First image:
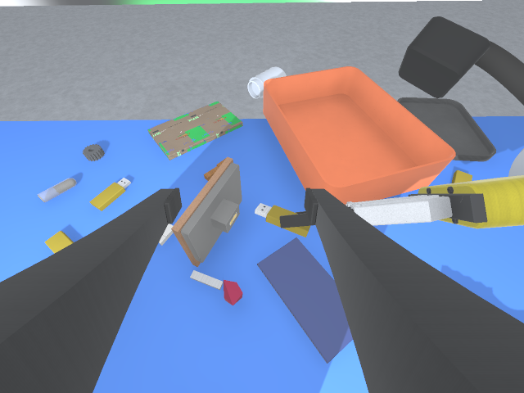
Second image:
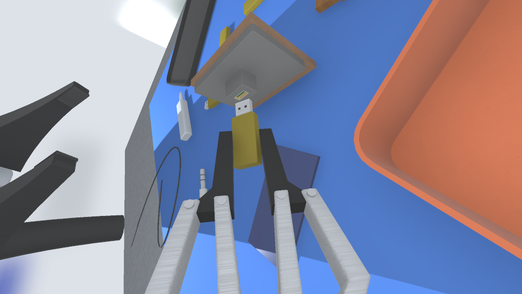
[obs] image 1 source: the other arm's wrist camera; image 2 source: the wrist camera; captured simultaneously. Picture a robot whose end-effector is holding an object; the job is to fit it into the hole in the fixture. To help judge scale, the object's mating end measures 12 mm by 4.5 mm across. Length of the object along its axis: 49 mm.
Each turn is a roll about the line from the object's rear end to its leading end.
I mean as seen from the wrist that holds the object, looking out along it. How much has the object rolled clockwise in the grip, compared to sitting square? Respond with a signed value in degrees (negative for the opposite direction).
-30

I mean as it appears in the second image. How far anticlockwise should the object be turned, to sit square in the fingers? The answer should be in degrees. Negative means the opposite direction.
-30
